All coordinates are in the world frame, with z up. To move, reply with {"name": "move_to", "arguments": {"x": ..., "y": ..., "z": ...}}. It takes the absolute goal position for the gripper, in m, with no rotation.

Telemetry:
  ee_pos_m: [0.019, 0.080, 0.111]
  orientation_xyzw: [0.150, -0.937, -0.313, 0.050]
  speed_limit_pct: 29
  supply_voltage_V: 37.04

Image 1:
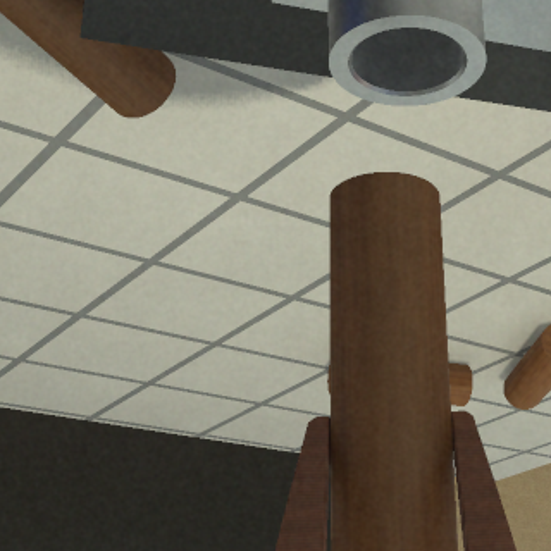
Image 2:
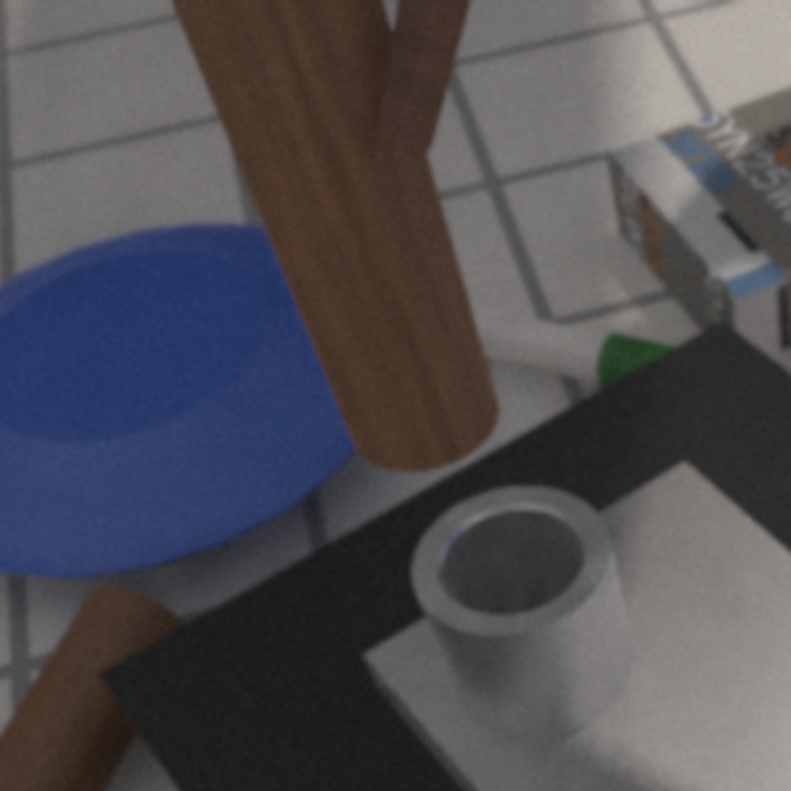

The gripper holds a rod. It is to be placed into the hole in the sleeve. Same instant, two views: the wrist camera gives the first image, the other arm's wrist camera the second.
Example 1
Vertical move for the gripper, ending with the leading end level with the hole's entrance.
{"name": "move_to", "arguments": {"x": 0.019, "y": 0.080, "z": 0.088}}
